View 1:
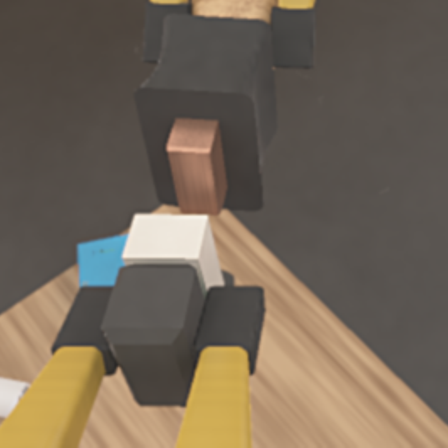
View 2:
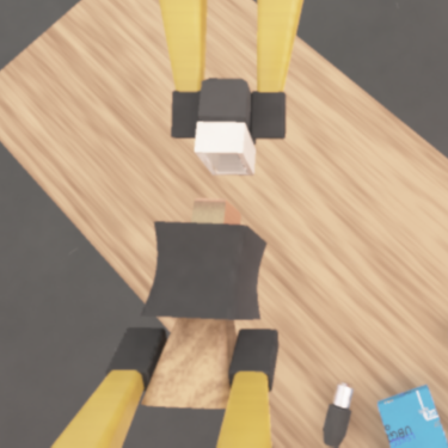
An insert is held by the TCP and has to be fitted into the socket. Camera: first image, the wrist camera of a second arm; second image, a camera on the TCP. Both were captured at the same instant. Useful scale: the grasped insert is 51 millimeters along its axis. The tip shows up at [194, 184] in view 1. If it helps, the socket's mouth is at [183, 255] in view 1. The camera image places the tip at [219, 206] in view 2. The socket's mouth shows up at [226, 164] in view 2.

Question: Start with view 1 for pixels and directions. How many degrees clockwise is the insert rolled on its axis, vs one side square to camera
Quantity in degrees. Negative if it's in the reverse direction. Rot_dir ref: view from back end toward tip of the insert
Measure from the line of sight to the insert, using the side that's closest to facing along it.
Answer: 16
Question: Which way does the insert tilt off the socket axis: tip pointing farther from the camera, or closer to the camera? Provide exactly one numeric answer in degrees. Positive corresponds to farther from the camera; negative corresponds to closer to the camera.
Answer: 1
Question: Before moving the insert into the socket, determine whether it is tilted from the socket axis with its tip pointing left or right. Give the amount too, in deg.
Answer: 2° left
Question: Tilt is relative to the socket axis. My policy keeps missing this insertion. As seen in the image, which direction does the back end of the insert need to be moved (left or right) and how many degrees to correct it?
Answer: Left, 2 degrees
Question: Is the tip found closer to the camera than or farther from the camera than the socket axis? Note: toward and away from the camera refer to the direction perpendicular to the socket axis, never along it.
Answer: closer
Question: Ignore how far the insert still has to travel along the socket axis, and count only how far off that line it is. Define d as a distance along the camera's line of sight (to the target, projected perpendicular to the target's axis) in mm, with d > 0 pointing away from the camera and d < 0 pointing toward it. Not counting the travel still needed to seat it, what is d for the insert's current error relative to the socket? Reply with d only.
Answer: -4.6
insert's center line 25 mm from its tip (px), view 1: [218, 97]
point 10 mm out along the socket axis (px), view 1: [193, 213]
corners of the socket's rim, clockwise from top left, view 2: [203, 154], [236, 154], [246, 173], [218, 173]
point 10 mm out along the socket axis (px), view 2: [224, 196]
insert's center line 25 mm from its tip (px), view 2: [209, 295]
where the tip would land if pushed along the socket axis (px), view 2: [223, 160]
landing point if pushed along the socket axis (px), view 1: [180, 242]
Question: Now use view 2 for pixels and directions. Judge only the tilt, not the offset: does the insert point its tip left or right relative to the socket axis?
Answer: right
